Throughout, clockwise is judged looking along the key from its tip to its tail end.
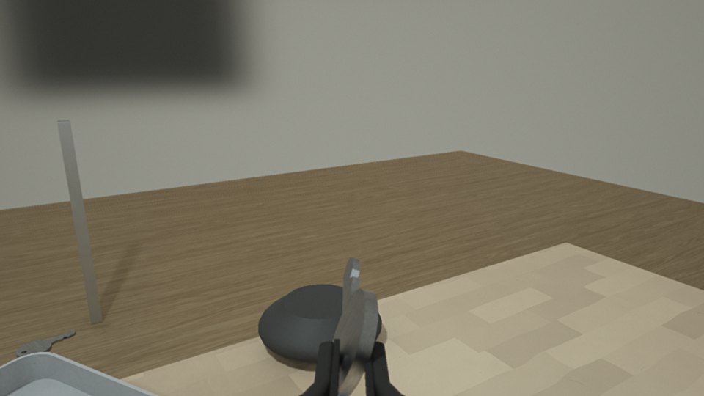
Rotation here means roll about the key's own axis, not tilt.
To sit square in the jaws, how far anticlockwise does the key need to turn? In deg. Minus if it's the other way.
-22

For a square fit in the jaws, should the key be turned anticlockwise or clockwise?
Clockwise
